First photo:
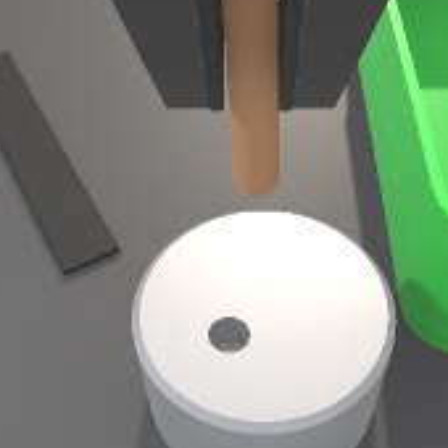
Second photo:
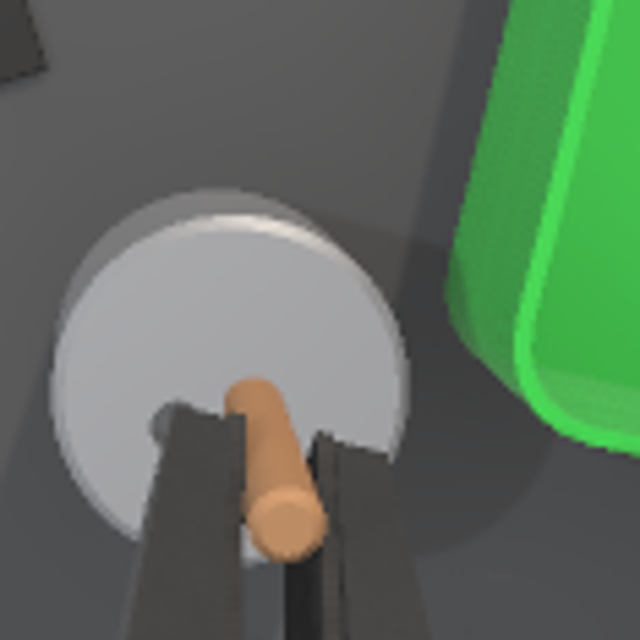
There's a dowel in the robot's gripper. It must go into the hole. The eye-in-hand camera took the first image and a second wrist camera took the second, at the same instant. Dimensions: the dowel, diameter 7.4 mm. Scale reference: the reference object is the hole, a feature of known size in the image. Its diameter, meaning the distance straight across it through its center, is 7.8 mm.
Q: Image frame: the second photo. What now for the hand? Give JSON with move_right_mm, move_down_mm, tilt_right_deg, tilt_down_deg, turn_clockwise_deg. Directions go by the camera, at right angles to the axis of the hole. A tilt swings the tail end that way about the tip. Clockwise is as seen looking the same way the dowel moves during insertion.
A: {"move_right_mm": -7.8, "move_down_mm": 10.3, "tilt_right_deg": 2, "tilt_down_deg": 0, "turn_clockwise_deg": 0}
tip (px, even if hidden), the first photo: [256, 182]
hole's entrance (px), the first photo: [229, 334]
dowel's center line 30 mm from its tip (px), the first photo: [251, 43]
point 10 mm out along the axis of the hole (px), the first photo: [227, 306]
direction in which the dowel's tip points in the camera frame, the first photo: [0.03, 0.69, 0.72]
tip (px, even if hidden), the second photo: [252, 405]
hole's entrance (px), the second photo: [177, 427]
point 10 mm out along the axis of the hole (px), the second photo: [181, 446]
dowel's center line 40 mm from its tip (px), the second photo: [279, 500]
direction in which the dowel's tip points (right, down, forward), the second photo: [-0.06, -0.33, 0.94]
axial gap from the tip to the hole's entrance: 30 mm
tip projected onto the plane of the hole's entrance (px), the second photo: [232, 354]
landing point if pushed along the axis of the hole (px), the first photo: [256, 282]
